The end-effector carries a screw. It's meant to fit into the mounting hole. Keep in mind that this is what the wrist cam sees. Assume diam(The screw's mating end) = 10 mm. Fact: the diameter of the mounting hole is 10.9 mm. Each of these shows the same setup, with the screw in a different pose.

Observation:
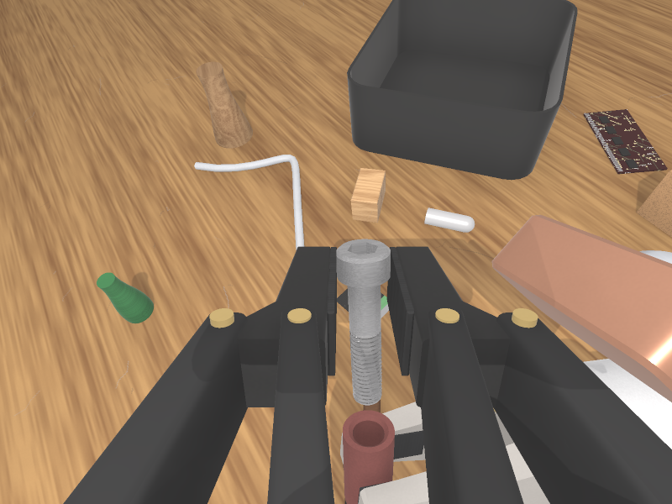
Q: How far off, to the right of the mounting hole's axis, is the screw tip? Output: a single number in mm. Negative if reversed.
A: -0.5
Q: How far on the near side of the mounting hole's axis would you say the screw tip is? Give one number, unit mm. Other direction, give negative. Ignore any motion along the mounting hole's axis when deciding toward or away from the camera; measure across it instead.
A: -4.4
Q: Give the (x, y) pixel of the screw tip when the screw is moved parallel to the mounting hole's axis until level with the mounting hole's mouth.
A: (367, 419)
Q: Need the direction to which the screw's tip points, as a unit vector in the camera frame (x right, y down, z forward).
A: [0.05, 0.90, 0.43]

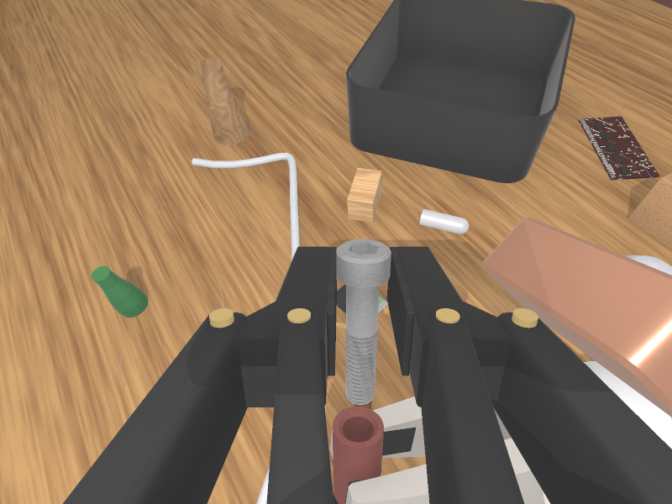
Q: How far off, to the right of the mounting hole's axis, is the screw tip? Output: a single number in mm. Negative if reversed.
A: 0.3
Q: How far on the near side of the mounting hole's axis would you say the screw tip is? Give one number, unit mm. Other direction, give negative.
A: -2.4
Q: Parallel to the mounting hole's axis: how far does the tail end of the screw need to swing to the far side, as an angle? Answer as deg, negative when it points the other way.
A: 0
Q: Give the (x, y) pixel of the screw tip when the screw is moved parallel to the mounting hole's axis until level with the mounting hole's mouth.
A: (359, 420)
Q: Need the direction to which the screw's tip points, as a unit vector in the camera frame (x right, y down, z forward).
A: [0.00, 0.90, 0.44]

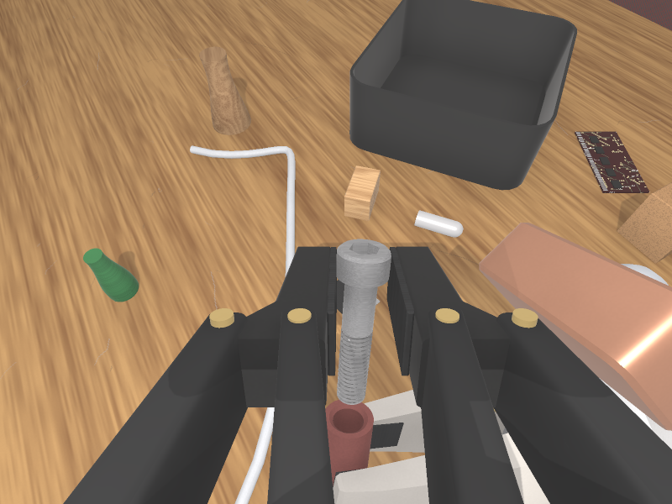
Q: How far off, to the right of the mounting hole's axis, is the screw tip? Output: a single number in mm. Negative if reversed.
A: 0.1
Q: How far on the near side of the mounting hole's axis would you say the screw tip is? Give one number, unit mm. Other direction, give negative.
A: 0.3
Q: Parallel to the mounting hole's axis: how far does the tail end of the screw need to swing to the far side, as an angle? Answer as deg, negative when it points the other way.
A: 0
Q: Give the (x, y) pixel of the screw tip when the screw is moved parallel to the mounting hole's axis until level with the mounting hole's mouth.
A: (348, 418)
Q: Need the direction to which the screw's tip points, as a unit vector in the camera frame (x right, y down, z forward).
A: [-0.06, 0.90, 0.43]

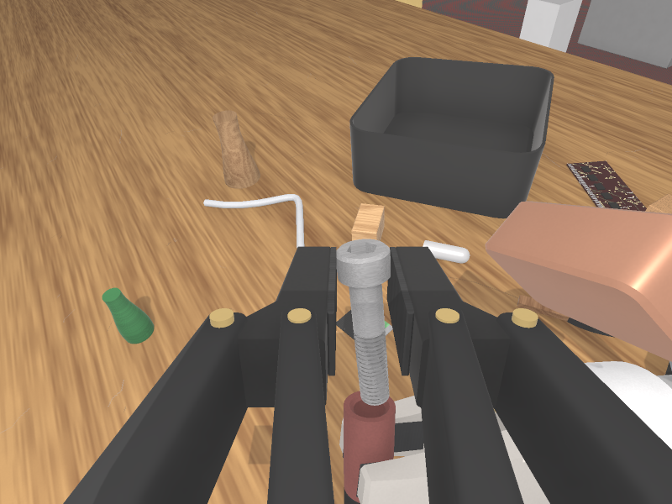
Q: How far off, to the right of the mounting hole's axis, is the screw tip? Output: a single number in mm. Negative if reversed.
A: 1.8
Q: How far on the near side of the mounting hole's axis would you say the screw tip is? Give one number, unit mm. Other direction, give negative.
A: 0.8
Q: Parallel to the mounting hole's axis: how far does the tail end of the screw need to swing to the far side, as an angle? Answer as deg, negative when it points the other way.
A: 10
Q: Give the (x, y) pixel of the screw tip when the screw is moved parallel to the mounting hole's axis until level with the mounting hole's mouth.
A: (374, 406)
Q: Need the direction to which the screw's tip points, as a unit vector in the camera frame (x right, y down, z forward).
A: [0.10, 0.90, 0.42]

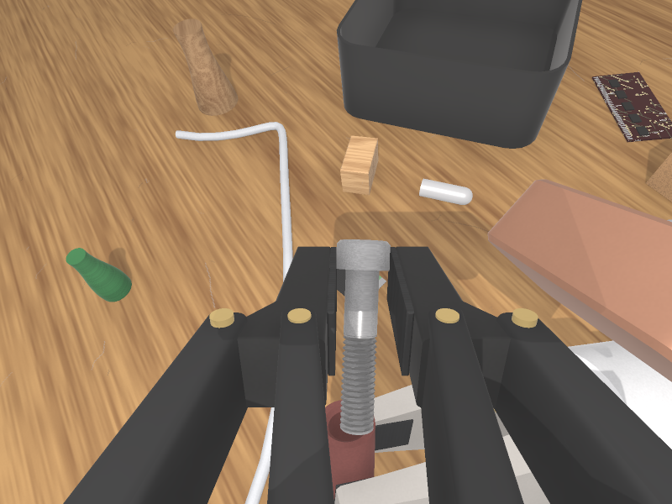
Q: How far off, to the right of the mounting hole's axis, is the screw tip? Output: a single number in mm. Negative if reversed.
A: 3.1
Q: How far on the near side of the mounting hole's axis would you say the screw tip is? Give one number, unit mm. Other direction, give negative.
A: 5.0
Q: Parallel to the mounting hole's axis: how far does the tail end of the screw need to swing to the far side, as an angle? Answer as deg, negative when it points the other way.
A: -29
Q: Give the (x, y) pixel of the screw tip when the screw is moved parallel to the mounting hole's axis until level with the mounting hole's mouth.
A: (356, 436)
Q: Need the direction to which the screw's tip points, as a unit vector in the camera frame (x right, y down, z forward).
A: [-0.04, 1.00, 0.00]
